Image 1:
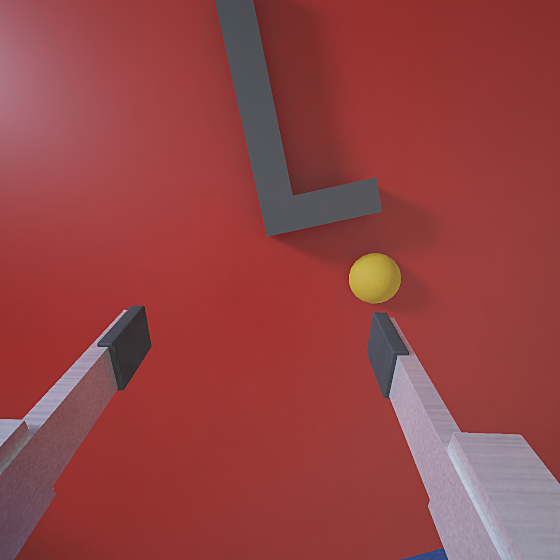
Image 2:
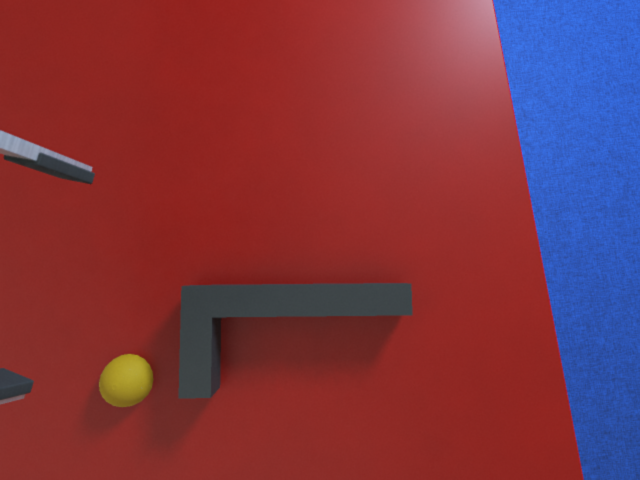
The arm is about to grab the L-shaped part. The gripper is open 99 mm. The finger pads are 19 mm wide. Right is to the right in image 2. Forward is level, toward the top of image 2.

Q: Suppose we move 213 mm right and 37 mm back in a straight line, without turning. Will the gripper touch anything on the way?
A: No
